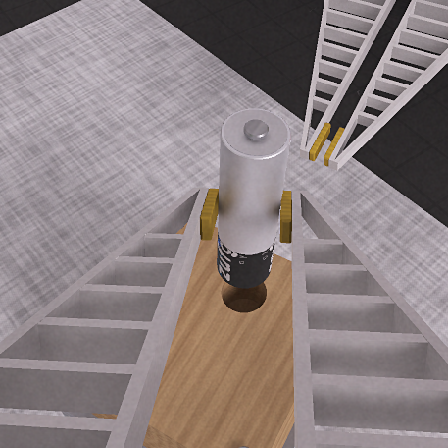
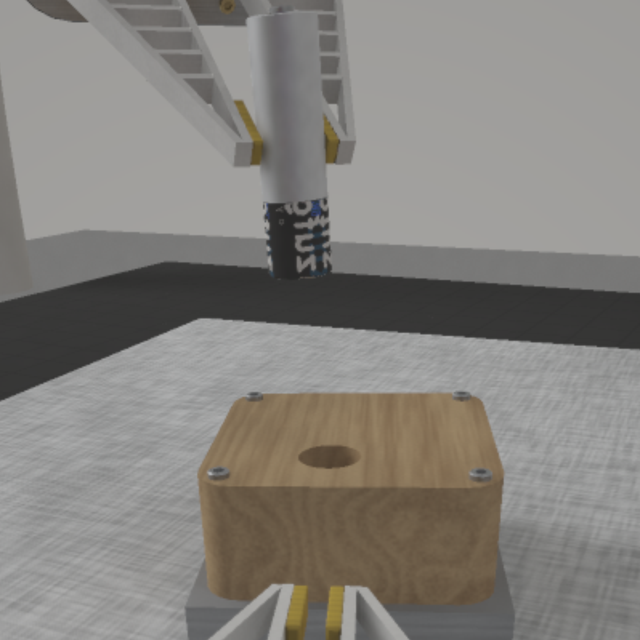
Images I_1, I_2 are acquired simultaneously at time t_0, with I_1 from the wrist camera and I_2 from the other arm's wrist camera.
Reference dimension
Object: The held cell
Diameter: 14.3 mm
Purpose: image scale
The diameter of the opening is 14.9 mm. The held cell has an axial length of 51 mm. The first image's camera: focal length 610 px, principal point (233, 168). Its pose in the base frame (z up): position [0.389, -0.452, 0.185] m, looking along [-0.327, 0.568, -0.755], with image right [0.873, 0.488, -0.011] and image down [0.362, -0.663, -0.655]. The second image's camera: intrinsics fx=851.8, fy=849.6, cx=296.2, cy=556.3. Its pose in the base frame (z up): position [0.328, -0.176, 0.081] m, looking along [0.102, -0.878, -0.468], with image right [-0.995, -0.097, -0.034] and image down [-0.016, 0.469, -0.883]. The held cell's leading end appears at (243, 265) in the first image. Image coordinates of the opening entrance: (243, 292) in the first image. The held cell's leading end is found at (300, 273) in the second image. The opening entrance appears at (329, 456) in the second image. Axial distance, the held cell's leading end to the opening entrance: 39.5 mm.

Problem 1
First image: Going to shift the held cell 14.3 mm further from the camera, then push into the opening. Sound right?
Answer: No. Tilt the held cell's upper end 3° to the left, pivoting on its bottom. Then make that move, and push it straight in.
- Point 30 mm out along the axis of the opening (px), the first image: (244, 240)
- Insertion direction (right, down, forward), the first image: [0.01, 0.66, 0.76]
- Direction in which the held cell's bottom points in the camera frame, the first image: [-0.04, 0.65, 0.76]
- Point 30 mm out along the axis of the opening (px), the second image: (327, 328)
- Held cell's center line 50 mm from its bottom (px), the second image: (281, 14)
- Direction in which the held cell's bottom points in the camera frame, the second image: [0.08, 0.87, 0.48]
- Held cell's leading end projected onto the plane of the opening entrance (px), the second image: (305, 437)
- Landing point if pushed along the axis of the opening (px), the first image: (243, 333)
